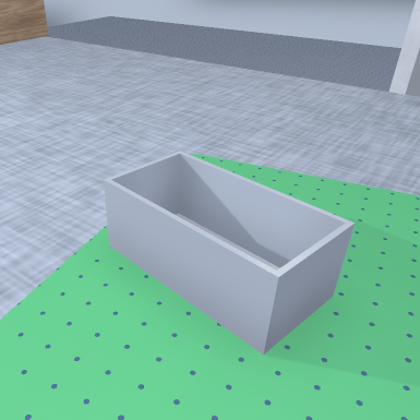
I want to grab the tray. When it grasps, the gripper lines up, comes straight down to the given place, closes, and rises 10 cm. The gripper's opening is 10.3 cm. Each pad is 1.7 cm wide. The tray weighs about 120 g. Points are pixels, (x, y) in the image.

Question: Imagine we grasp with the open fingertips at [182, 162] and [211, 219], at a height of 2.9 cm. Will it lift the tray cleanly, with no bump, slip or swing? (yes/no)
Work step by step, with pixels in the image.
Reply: Way in: clear.
The fingers overlap it by 2.9 cm from their tips.
Width at the pads: 3.2 cm
Once gripped, the pads press on it about 15° from head-on.
Weight: about 120 g
Center of mass: [214, 243], 6.3 cm horizontally from the middle of where it's gripped
The pads can hold that.
Answer: yes
